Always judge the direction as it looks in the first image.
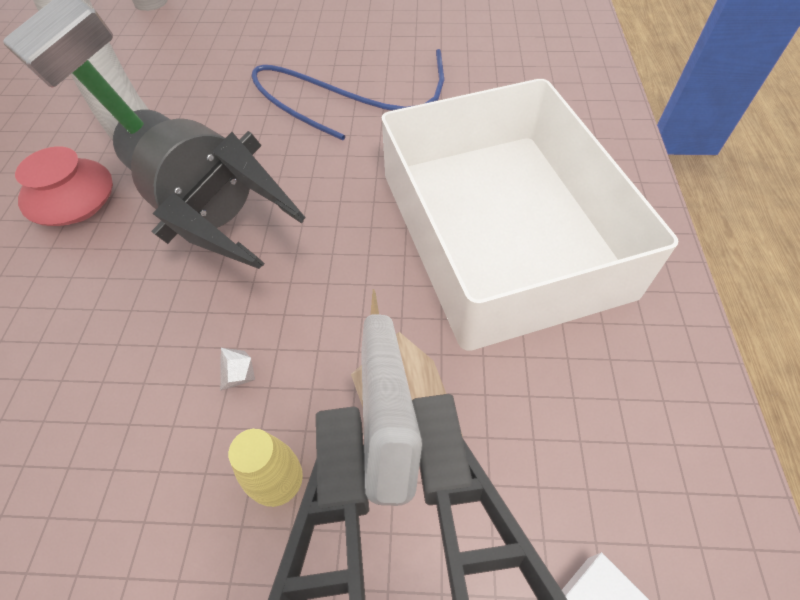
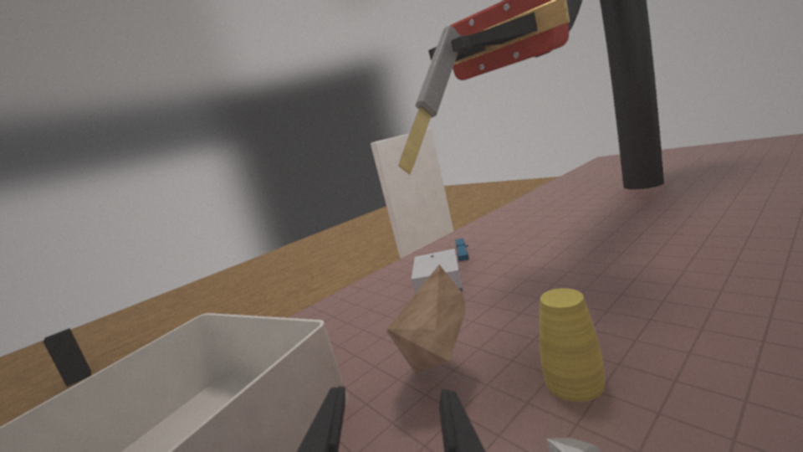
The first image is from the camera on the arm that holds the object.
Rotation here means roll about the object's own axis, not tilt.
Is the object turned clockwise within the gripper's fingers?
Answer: Yes
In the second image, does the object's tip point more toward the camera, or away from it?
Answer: Toward
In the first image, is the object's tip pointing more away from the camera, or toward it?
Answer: Away
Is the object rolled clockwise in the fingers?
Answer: Yes
